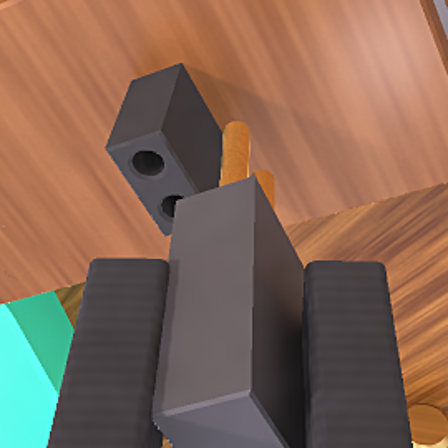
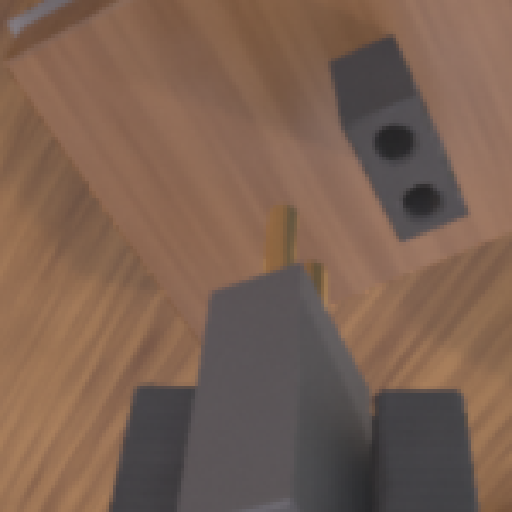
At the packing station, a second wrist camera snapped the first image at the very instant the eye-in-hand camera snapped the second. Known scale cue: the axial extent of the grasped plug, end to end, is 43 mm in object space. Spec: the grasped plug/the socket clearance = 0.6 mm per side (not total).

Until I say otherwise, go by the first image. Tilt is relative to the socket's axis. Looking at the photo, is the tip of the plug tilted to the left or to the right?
To the left.

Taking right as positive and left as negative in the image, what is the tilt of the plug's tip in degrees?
-5°

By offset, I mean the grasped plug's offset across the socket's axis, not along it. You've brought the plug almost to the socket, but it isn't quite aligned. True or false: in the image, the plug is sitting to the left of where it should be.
False

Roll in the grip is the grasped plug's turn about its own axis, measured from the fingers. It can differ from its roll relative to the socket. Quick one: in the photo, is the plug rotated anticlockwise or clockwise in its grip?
It's rotated anticlockwise in its grip.

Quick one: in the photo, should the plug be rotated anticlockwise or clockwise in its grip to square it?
It should be rotated clockwise in its grip.

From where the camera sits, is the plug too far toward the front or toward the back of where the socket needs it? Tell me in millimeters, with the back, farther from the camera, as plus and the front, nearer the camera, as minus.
-9.7 mm
